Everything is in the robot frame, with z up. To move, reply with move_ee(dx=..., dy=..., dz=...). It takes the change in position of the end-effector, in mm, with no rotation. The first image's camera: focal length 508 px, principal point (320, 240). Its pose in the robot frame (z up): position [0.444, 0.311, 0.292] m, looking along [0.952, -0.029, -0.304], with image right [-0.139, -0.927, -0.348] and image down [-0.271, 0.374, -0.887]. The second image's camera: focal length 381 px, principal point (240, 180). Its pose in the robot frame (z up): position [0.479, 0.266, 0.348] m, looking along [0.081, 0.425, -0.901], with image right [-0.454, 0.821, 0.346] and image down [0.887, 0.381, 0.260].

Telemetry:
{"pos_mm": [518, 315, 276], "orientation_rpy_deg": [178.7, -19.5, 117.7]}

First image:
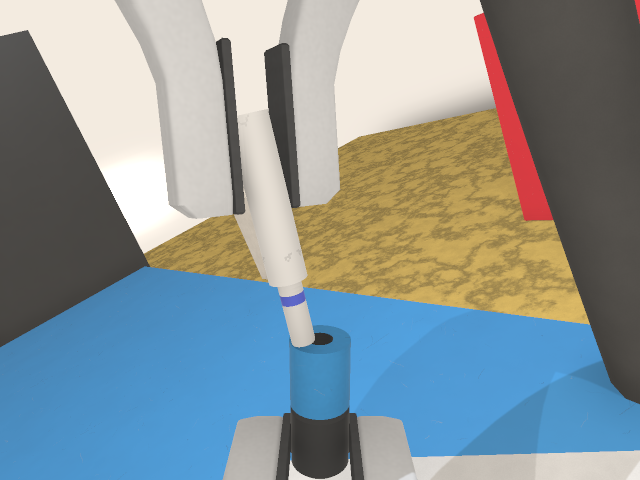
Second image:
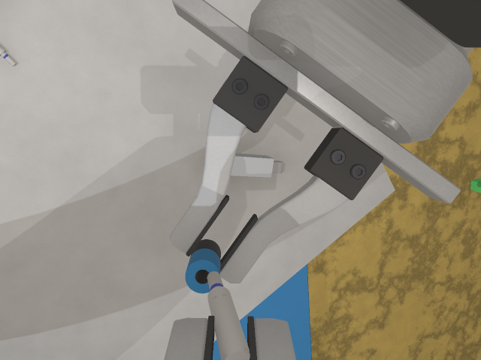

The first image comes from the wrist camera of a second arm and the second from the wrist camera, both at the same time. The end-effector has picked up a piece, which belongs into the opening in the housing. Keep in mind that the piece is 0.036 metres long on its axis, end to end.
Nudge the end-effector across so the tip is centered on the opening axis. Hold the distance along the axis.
move_ee(dx=2, dy=-3, dz=-1)
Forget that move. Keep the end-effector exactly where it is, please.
move_ee(dx=0, dy=0, dz=0)
